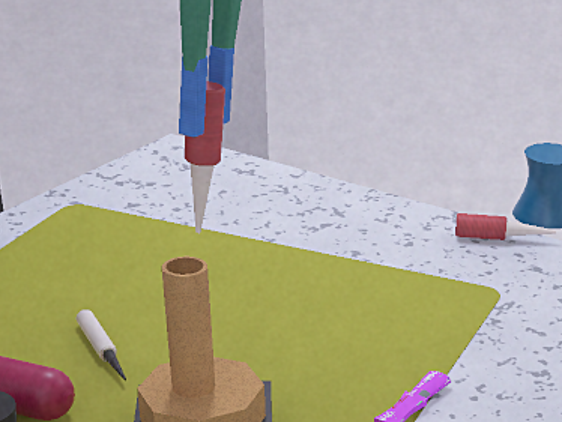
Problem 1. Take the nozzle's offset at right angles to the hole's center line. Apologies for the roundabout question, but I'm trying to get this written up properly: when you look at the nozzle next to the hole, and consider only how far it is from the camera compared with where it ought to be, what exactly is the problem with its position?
It's too close to the camera
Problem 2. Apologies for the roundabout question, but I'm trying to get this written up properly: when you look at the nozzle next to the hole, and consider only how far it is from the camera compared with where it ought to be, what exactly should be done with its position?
Move it farther from the camera
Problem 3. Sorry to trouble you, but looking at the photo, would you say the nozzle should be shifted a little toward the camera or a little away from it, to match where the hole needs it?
away
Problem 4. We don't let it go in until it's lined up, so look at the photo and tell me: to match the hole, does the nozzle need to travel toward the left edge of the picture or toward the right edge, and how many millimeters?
Toward the left edge, 7.6 mm
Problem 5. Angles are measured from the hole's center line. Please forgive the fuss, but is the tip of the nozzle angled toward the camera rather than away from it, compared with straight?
Yes
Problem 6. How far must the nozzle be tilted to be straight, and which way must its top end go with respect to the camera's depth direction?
4 degrees, top end toward the camera
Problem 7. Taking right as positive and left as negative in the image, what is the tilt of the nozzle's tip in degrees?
-7°
